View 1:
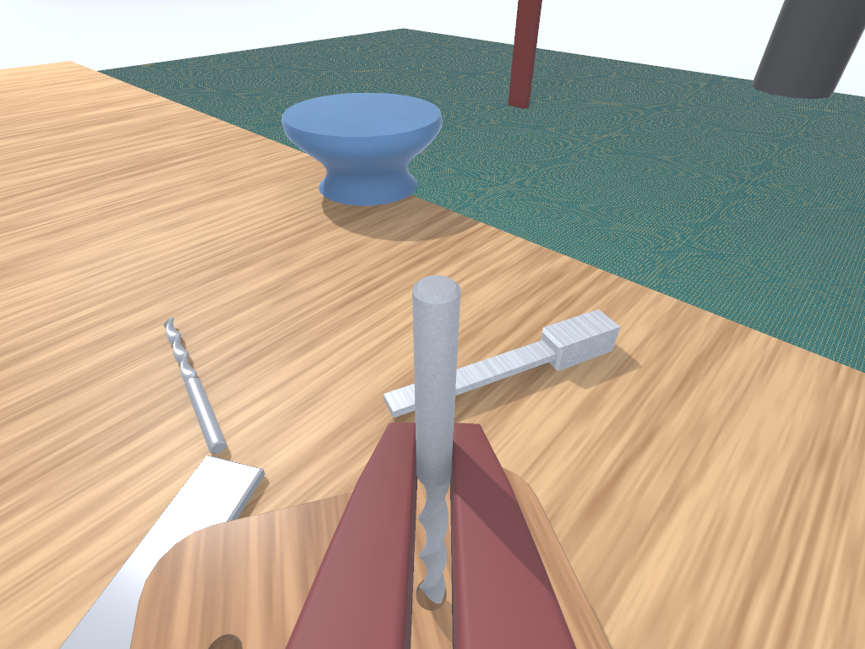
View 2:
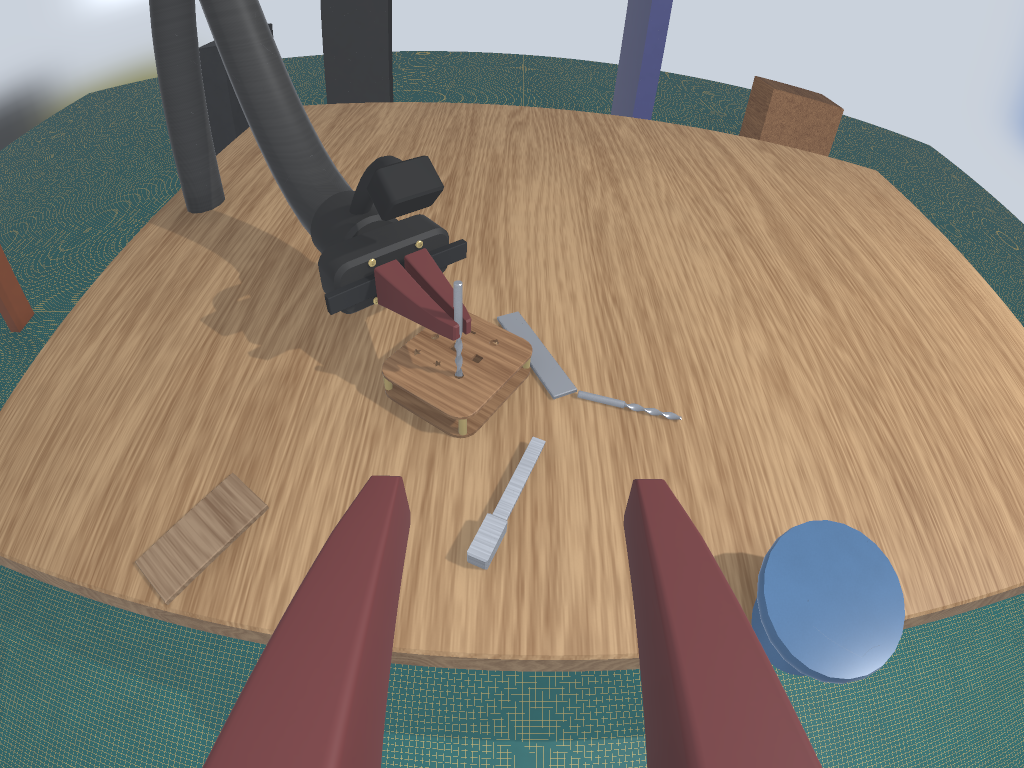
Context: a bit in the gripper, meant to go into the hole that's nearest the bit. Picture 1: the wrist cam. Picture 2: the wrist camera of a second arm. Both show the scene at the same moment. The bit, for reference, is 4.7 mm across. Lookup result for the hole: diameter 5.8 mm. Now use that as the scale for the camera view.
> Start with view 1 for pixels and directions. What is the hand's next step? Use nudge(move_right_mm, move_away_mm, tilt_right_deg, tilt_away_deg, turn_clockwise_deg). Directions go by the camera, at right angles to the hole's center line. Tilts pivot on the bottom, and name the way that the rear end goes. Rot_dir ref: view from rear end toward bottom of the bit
nudge(-0.2, 0.0, 0, 0, 0)
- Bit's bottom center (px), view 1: (432,593)
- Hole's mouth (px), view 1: (431,593)
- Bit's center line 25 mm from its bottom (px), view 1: (433,523)
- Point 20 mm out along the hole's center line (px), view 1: (431,540)
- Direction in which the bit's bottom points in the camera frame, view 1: [-0.01, 0.78, 0.63]
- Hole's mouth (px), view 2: (459,375)
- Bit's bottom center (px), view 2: (458,375)
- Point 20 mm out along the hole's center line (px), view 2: (458,351)
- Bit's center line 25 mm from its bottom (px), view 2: (458,344)
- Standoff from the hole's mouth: 0.2 mm
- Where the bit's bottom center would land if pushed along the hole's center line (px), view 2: (458,375)
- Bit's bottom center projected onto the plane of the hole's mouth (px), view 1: (432,593)
